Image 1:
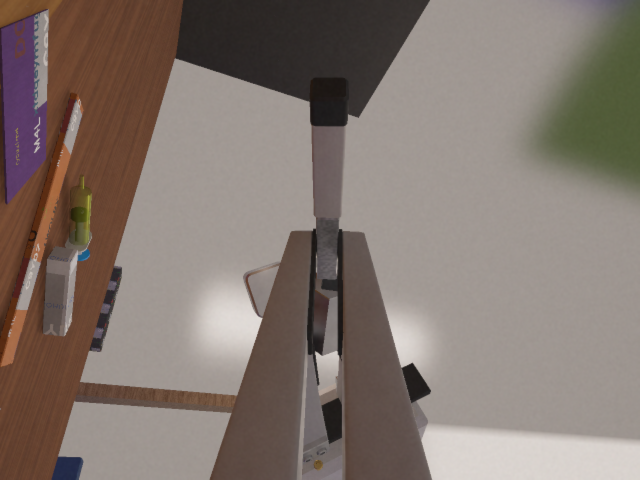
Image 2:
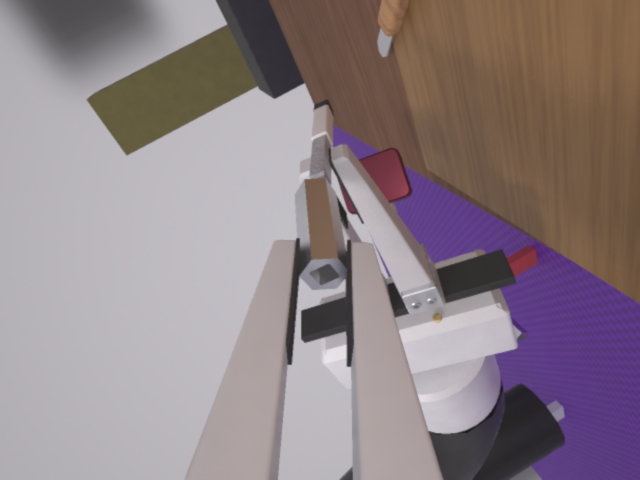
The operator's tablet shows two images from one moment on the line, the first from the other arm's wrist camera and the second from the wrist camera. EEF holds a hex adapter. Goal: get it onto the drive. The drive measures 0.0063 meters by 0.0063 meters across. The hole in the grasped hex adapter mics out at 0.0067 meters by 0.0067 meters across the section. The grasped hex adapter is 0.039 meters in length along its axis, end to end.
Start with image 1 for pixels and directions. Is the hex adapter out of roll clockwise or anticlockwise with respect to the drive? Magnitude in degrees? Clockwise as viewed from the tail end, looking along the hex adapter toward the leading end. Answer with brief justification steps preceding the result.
Across its leading end, its midline runs from (313, 280) to (349, 285)
Matched to the drive, that would run from (313, 281) to (349, 283)
So it's rolled about 6° anticlockwise
Final answer: 6° anticlockwise
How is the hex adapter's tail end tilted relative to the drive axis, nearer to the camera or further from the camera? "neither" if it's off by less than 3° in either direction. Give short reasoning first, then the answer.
Leading end at (331, 282)
30 mm back along its center line: (325, 328)
If it were straight, that would be at (330, 321)
The difference has a component of 7.6 px nearer to the camera
At about 2.3 px/mm, that's 7.6 / 2.3 = 3.3 mm
Its tail end leans asin(3.3 / 30) = 6° that way, so its leading end points further from the camera
Final answer: Nearer
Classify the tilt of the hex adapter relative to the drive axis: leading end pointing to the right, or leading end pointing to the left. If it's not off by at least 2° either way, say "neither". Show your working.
Leading end at (331, 282)
30 mm back along its center line: (325, 328)
If it were straight, that would be at (330, 321)
The difference has a component of 4.6 px to the left
At about 2.5 px/mm, that's 4.6 / 2.5 = 1.8 mm
Its tail end leans asin(1.8 / 30) = 3° that way, so its leading end points to the right
Final answer: Right
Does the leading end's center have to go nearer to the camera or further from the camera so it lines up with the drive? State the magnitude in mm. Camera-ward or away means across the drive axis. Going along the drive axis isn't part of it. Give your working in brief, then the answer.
Image 1: leading end at (331, 282), drive at (326, 272)
Image 2: leading end at (315, 192), drive at (320, 182)
Let g be the gap along the axis, d the offset away from image 1's camera, and s the offset to the right in image 1
s ≈ 1.7 mm
In image 1 it looks 3.4 mm out along the axis: 0.54 g - 0.84 d + 0.01 s = 3.4
In image 2 it looks -1.5 mm across the axis (right is positive): -0.47 d - 0.88 s = -1.5
Solving: g = 6.3 mm, d = 0.0 mm
Final answer: 0.0 mm
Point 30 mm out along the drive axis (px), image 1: (326, 314)
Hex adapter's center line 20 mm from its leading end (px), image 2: (319, 230)
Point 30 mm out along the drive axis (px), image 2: (317, 232)
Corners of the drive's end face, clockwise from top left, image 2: (310, 178), (323, 173), (329, 185), (316, 190)
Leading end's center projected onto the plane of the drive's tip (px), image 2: (315, 183)
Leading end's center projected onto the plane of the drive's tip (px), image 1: (331, 272)
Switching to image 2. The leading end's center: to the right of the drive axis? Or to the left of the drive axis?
Left
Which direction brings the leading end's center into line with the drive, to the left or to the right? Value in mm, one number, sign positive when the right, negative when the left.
1.5
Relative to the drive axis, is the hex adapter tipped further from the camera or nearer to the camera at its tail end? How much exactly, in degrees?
4° further
